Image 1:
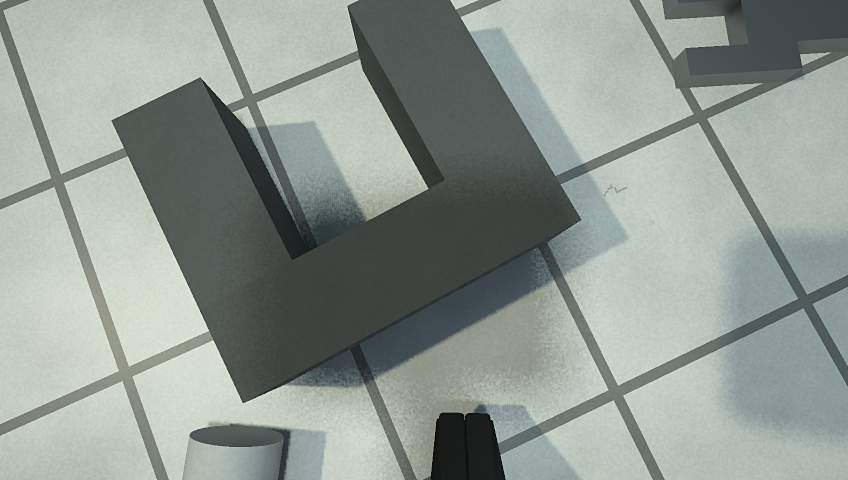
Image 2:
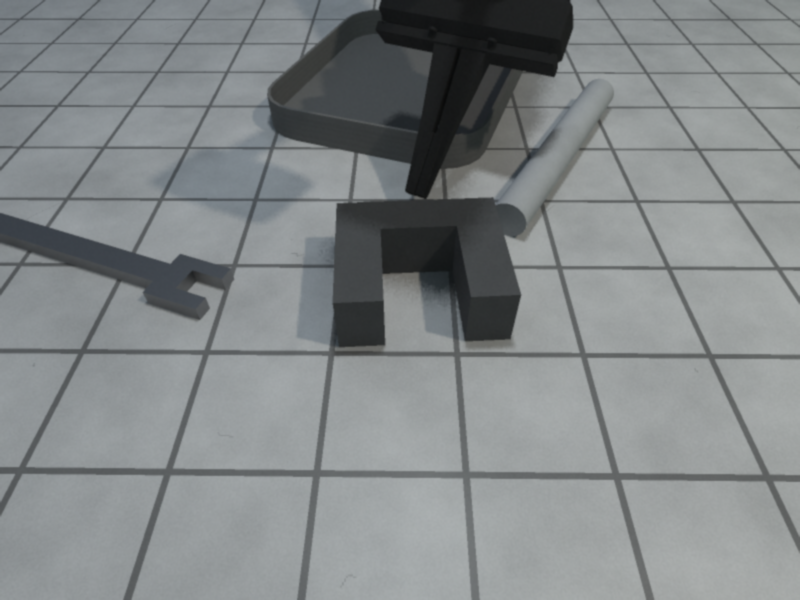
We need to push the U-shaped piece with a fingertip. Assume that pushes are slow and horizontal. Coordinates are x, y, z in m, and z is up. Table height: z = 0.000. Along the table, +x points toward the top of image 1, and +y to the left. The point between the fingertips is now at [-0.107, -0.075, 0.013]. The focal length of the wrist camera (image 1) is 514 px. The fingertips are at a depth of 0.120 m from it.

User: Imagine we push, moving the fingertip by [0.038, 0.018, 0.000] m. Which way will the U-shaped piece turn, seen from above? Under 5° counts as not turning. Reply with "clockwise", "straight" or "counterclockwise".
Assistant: straight

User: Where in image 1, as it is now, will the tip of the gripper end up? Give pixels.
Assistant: [387, 260]

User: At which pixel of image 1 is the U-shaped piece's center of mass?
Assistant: [361, 204]
